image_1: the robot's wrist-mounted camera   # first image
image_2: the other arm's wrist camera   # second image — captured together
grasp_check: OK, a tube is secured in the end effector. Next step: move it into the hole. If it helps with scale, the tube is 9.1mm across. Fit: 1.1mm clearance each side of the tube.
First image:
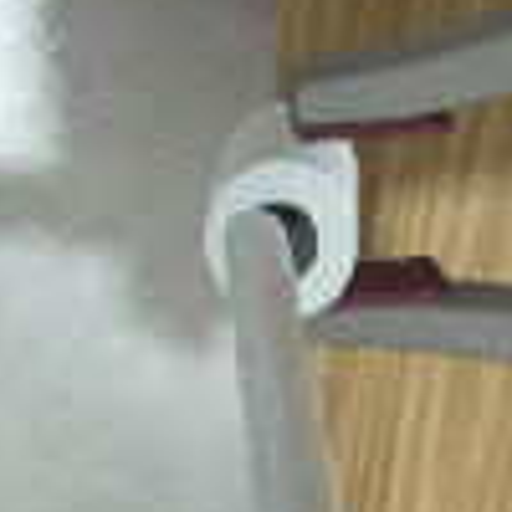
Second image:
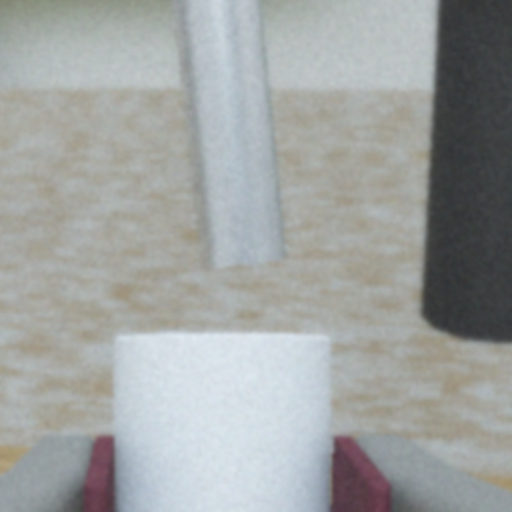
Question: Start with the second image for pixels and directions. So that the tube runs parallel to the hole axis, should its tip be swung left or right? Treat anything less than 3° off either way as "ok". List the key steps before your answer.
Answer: Tip at [243, 263]
20 mm back along its center line: [223, 68]
If it were straight, that would be at [243, 71]
The difference has a component of 20.5 px left
At about 9.69 px/mm, that's 20.5 / 9.69 = 2.1 mm
Its back end leans asin(2.1 / 20) = 6° that way, so its tip points right
Final answer: left

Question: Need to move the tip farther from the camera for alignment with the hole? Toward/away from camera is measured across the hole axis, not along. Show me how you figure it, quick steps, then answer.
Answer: The second image: tip at [243, 263], hole at [221, 336]
The first image: tip at [255, 242], hole at [279, 243]
Let g be the gap along the axis, d the offset away from the second image's camera, and s the offset to the right in the second image
s ≈ 2.3 mm
In the second image it looks 7.7 mm out along the axis: 1.0 g - 0.03 d = 7.7
In the first image it looks -3.3 mm across the axis (right is positive): -0.99 d - 0.15 s = -3.3
Solving: g = 7.8 mm, d = 3.0 mm
Final answer: no

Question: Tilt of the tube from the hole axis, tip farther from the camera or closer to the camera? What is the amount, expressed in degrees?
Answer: 7° farther
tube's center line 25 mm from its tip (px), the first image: [267, 322]
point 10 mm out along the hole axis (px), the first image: [276, 264]
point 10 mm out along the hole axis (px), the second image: [221, 239]
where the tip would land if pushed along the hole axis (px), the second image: [243, 337]
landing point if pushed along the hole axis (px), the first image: [258, 226]

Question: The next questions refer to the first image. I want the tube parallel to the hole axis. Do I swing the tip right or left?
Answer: right

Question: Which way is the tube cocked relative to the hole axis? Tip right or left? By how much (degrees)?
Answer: 8° left
